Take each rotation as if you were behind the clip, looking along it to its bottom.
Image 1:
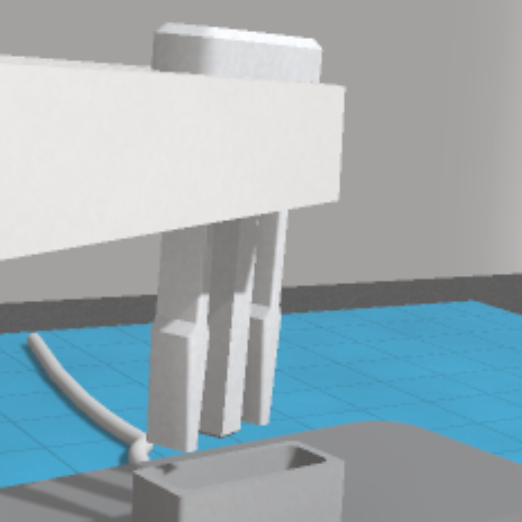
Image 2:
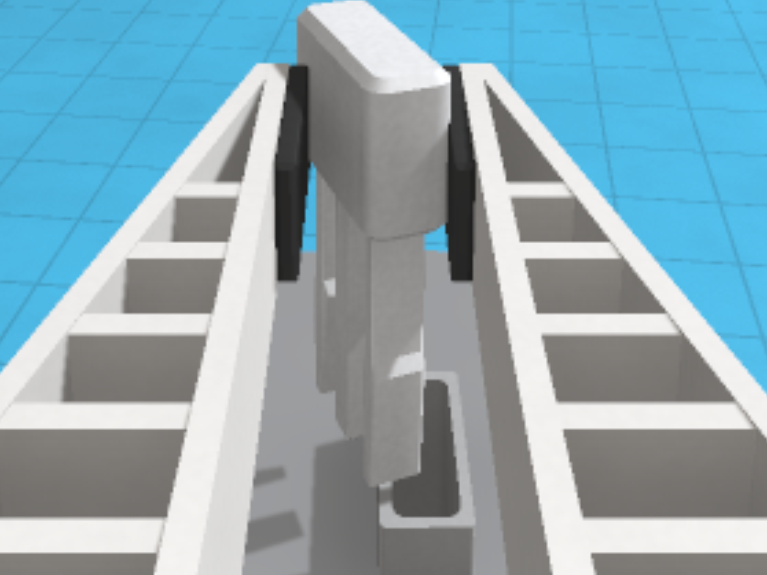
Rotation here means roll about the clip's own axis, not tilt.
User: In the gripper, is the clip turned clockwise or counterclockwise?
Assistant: counterclockwise

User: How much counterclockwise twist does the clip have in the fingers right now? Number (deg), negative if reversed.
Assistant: +21.7
